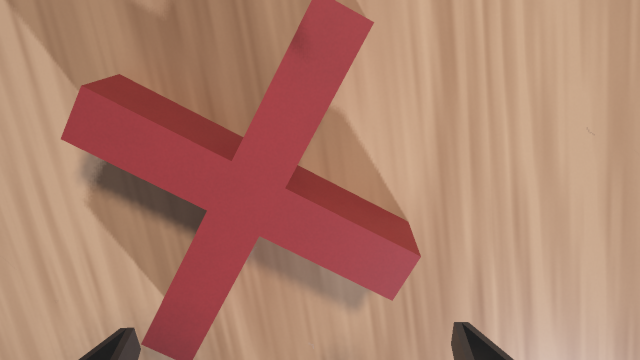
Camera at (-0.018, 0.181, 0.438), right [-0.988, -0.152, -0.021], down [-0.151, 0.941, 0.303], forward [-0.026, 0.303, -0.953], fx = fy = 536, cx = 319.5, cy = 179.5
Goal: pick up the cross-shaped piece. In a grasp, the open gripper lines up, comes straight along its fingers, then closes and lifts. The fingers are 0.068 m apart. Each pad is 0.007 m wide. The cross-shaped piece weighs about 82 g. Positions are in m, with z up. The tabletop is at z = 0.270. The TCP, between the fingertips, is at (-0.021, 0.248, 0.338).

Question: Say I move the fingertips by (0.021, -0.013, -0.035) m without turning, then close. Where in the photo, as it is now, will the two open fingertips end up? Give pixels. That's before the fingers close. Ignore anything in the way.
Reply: (109, 210) and (360, 204)

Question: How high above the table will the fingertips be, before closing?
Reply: 0.033 m

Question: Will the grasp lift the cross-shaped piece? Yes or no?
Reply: No
